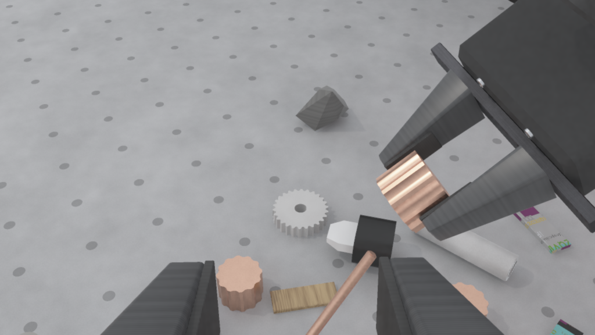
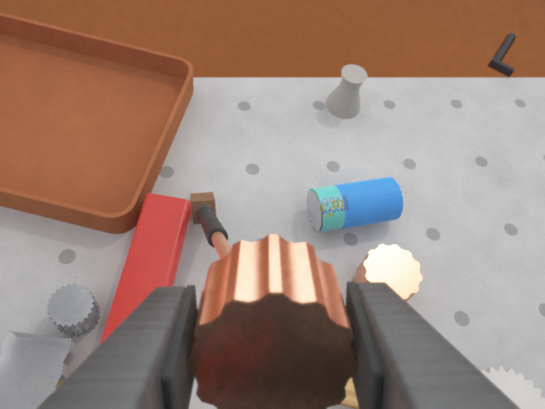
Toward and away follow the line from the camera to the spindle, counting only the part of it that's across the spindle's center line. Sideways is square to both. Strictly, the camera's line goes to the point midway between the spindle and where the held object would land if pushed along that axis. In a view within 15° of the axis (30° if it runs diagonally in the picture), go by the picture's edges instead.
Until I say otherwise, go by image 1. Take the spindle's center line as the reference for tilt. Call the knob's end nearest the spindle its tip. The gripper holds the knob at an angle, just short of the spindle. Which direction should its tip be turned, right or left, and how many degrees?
Right, 18 degrees
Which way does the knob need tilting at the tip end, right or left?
Right
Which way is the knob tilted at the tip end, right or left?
Left
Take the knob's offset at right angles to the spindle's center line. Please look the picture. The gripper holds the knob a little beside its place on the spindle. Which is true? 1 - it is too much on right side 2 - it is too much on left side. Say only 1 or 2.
2
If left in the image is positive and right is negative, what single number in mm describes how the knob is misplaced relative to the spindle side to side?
+4.5 mm
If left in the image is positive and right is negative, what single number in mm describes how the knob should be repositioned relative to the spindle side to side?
-4.5 mm
